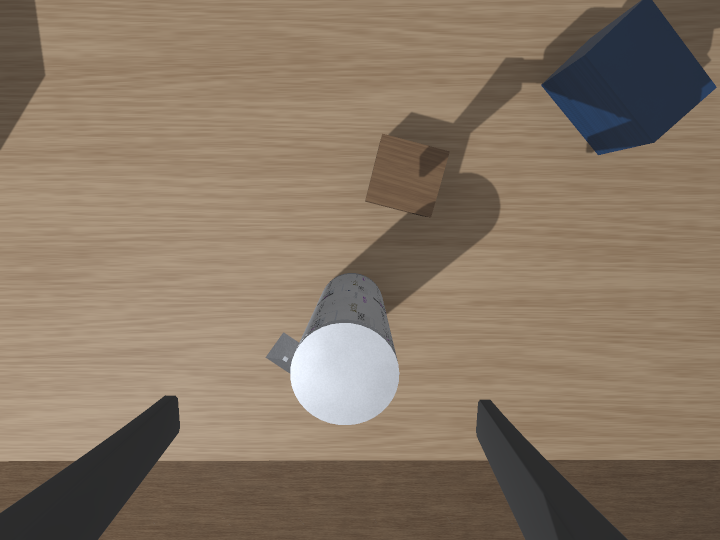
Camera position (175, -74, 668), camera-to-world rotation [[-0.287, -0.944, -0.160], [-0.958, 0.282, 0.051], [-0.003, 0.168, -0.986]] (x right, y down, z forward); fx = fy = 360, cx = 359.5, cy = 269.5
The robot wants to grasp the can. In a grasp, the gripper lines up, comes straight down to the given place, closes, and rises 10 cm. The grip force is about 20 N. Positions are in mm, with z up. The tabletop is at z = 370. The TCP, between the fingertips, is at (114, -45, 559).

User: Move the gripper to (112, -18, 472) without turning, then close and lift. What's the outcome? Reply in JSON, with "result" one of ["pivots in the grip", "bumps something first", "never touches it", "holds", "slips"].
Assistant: {"result": "bumps something first"}

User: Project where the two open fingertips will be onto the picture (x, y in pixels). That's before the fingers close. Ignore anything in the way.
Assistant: (212, 342) and (384, 345)

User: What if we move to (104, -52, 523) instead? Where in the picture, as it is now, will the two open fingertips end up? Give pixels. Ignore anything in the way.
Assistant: (243, 381) and (472, 384)

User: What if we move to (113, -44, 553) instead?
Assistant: (186, 404) and (469, 408)
